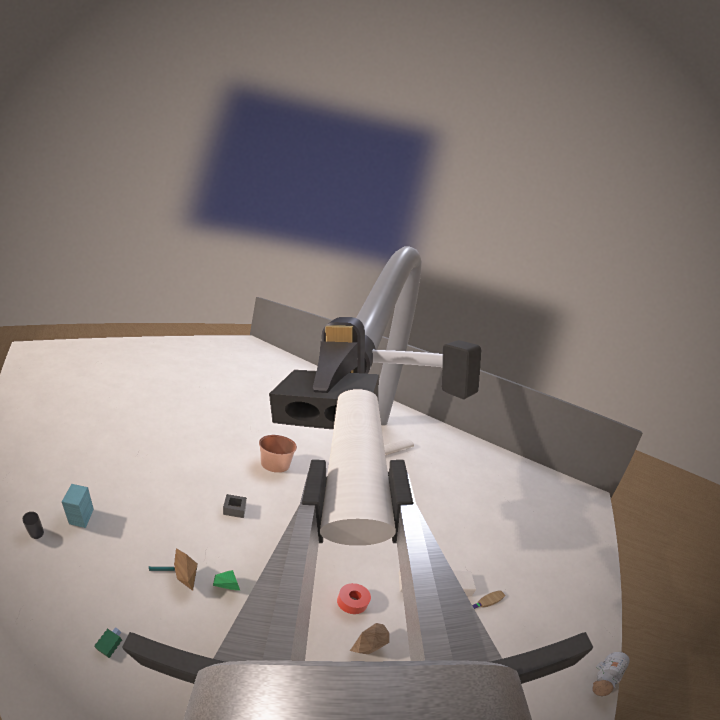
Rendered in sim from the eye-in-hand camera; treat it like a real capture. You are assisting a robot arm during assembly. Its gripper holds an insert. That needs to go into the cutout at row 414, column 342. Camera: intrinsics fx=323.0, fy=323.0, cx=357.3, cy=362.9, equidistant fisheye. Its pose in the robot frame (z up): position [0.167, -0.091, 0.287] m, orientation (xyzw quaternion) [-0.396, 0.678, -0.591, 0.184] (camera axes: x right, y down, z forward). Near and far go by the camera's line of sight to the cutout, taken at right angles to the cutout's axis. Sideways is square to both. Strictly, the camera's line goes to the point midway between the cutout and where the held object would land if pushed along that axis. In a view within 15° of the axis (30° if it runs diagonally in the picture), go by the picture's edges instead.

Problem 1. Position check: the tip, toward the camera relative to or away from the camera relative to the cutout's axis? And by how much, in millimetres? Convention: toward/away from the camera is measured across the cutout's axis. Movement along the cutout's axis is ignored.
22.7 mm toward
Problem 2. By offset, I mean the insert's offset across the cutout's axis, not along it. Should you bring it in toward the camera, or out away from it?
Out away from it
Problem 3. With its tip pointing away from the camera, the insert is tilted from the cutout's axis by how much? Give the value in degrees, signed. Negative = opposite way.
4.4
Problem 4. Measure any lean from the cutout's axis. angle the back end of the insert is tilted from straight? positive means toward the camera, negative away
+4.4°
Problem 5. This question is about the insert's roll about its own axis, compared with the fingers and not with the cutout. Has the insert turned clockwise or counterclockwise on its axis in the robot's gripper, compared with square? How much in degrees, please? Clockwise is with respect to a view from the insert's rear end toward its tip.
0.0°
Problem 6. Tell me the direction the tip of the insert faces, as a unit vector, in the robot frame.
[0.78, -0.62, 0.06]
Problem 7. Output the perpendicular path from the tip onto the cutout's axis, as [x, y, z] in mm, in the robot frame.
[8.1, 4.2, -21.4]
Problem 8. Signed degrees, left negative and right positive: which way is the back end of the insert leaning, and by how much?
+8.5°
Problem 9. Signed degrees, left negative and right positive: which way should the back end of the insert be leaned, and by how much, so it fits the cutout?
-8.5°
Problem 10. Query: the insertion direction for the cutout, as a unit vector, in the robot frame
[0.67, -0.74, 0.11]
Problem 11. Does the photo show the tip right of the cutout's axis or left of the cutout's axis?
right
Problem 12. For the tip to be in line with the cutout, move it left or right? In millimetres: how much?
5.0 mm left
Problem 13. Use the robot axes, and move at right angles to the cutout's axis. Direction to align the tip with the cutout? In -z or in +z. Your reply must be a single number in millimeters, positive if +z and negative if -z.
-21.4
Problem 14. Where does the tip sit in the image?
(357, 399)
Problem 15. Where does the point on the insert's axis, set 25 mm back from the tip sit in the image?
(357, 417)
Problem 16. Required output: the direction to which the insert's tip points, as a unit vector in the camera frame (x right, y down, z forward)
[0.00, -0.30, 0.96]
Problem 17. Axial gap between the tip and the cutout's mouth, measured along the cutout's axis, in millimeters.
14.8 mm
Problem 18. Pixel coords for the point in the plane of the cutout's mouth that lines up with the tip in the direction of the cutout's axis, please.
(361, 390)
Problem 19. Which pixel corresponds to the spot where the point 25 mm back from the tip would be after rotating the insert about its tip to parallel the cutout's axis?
(350, 418)
